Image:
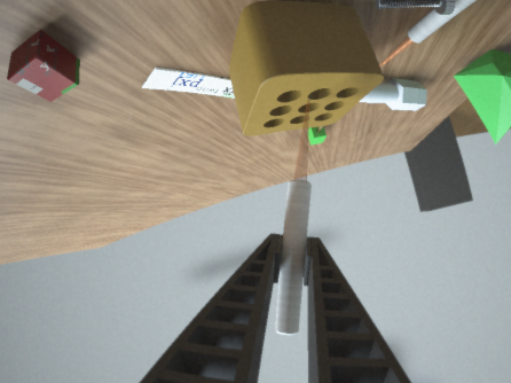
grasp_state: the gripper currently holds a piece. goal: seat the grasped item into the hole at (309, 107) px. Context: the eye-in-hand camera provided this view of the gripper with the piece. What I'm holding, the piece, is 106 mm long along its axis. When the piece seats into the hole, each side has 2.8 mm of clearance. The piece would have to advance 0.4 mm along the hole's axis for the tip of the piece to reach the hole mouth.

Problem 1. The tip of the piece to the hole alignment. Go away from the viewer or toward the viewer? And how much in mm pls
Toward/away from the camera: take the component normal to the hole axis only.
11 mm away
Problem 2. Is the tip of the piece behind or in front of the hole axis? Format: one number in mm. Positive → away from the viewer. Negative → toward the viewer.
-11
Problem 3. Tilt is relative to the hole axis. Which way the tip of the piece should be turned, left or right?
It should be turned to the left.
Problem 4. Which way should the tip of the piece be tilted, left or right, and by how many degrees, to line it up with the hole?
Left, 19 degrees
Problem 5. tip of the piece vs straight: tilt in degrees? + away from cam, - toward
+8°
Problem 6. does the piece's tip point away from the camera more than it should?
yes
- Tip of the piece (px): [308, 100]
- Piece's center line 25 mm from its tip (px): [303, 148]
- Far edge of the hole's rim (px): [310, 111]
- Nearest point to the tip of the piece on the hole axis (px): [309, 108]
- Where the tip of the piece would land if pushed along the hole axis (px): [308, 99]
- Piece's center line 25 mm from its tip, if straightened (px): [322, 148]
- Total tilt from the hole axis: 21°
